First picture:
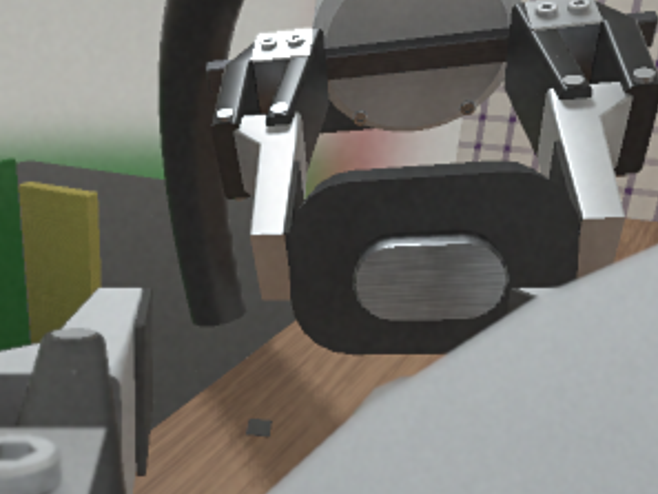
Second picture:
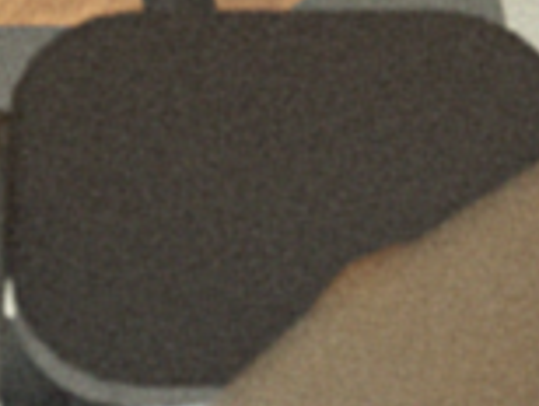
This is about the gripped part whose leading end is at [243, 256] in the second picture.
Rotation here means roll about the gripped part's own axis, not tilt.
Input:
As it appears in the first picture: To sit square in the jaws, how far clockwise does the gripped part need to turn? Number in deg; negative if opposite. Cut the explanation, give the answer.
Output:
0
